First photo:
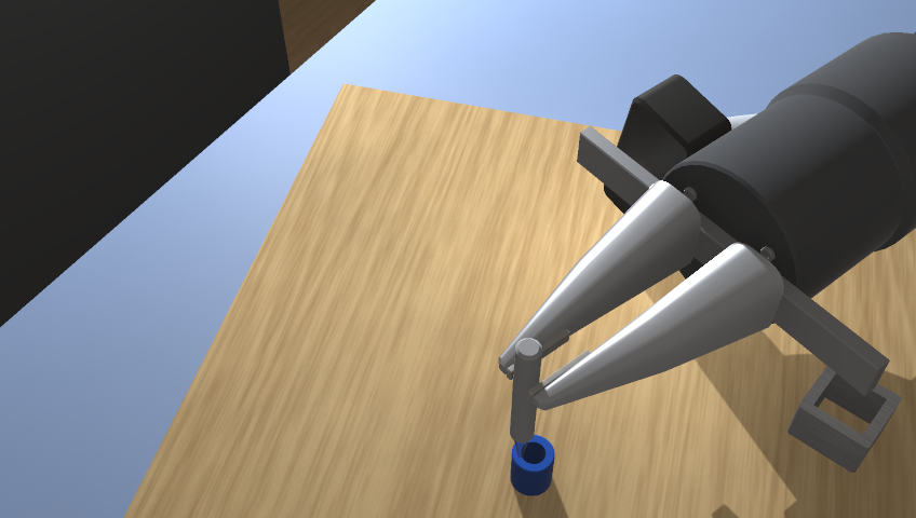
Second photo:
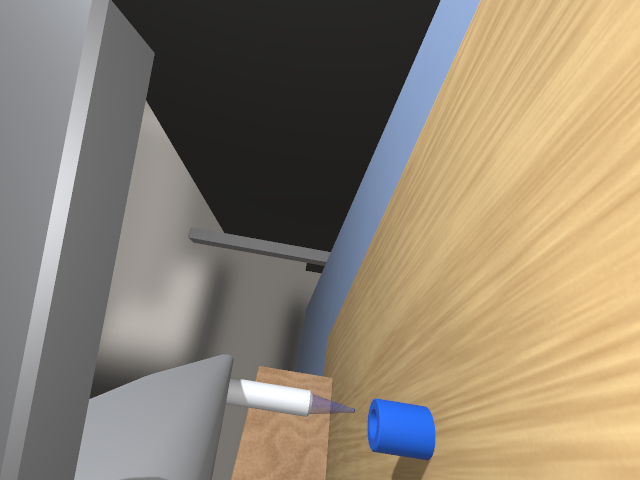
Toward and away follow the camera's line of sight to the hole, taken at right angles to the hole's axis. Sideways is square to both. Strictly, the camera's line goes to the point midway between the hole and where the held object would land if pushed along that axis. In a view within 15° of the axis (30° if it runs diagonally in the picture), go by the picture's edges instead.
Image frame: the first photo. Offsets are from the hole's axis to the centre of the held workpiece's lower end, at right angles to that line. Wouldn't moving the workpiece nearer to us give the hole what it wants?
No
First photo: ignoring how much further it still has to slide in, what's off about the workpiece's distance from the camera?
it's too close
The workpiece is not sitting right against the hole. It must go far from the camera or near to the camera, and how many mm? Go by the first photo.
Far from the camera, by 4.9 mm.
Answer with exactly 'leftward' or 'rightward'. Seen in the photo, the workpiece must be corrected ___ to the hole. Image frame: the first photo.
rightward
